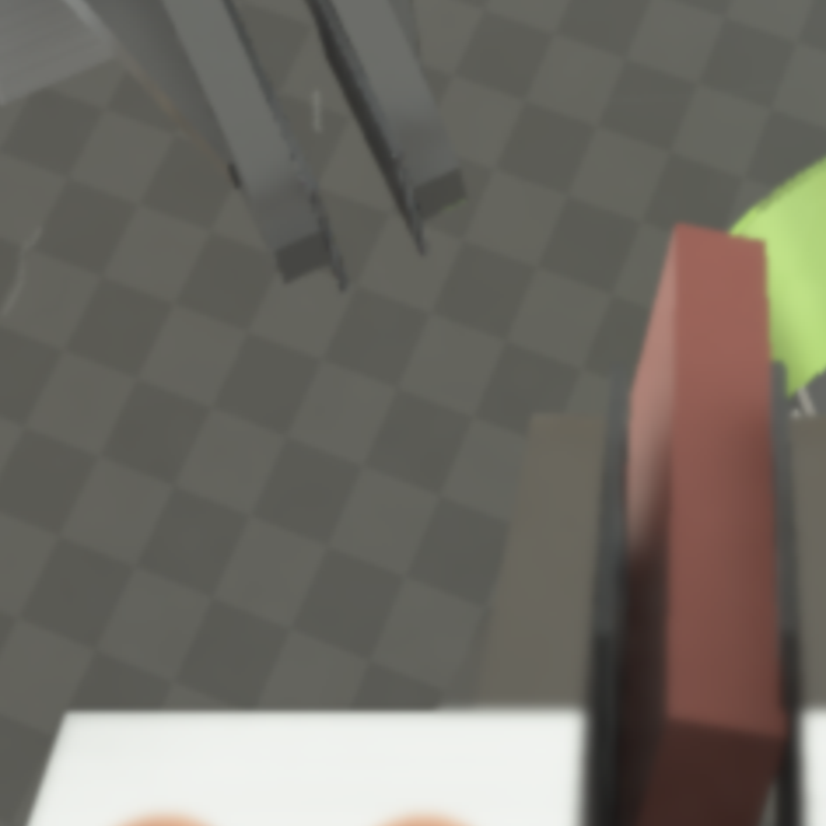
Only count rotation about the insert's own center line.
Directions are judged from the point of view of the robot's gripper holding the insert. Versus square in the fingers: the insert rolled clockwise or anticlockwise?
clockwise
